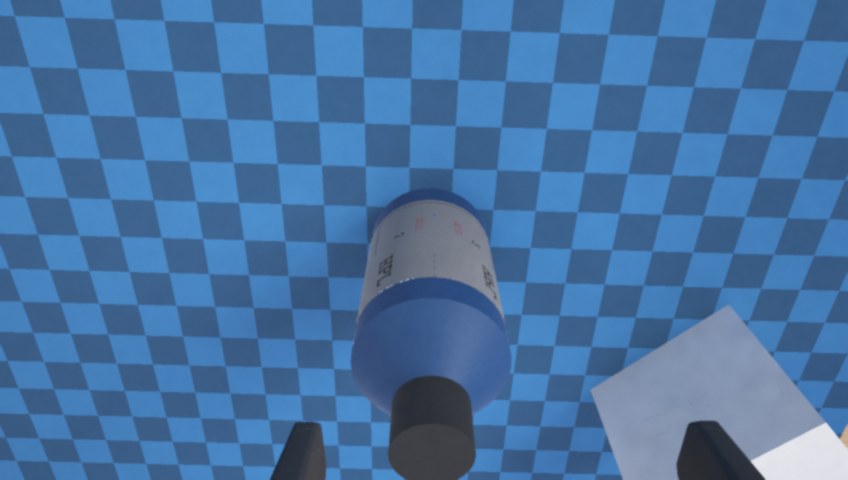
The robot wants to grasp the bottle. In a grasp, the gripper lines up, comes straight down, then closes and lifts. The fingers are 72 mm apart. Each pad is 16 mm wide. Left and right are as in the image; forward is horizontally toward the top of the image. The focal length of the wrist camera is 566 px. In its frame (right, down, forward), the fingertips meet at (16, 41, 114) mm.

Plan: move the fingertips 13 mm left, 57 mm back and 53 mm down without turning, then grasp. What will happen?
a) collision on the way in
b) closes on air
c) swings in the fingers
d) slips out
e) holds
e

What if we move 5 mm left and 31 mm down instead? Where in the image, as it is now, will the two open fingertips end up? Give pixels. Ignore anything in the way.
(323, 346) and (611, 345)

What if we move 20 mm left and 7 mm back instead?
(232, 467) and (579, 467)

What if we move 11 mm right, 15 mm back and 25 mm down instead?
(389, 409) and (673, 408)
